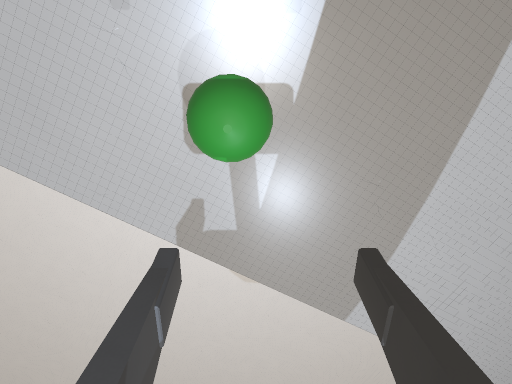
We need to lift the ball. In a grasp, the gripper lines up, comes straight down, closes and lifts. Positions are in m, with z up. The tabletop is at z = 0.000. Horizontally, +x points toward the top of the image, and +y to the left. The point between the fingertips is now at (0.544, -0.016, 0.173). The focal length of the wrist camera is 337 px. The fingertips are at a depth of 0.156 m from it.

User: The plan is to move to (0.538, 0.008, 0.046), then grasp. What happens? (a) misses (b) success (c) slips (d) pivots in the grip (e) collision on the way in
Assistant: a

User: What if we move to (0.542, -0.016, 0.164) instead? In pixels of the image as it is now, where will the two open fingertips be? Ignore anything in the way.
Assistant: (184, 258) and (349, 258)

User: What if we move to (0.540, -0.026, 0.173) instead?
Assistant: (204, 273) and (377, 273)

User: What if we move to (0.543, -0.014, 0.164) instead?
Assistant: (181, 257) and (346, 257)

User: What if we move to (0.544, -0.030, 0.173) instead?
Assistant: (212, 265) and (386, 265)
